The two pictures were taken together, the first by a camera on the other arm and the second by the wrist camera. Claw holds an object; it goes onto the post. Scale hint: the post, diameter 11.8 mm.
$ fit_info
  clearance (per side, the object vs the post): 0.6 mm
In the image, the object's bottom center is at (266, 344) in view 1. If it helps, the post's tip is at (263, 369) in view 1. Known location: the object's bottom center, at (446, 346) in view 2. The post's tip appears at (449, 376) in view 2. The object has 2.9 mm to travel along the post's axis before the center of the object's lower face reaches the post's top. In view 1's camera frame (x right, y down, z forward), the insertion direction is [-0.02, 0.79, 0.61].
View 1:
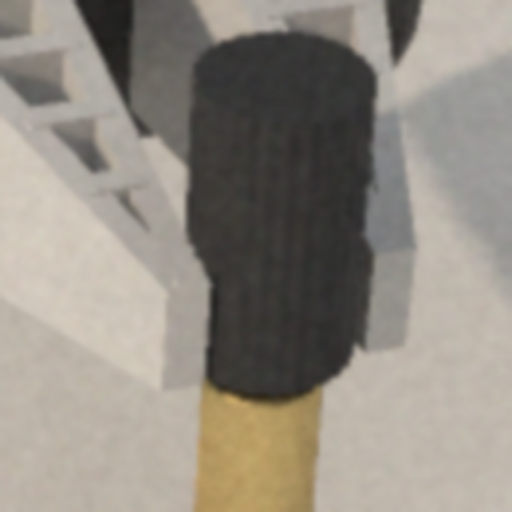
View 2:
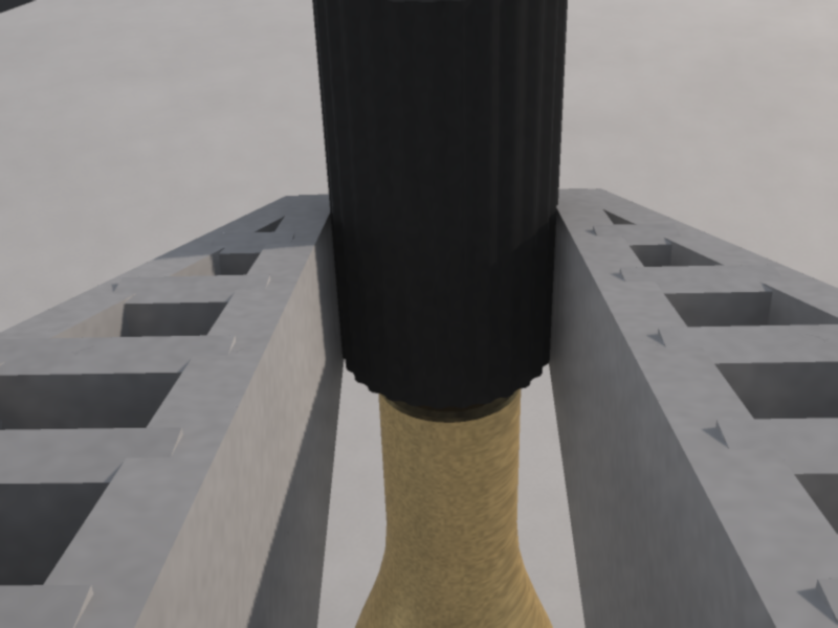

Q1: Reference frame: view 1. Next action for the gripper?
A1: It's lined up and straight, so guide it straight on.
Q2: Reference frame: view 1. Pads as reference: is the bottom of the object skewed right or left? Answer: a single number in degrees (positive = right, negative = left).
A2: 0
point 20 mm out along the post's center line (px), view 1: (275, 191)
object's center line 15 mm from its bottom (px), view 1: (275, 210)
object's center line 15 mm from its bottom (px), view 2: (442, 173)
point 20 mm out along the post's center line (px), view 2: (445, 146)
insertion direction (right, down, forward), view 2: [0.03, 0.86, 0.51]
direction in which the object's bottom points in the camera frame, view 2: [0.04, 0.86, 0.52]
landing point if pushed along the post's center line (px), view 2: (446, 376)
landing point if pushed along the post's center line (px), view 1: (265, 369)
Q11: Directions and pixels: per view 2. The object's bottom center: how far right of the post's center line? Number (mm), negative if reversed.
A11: 0
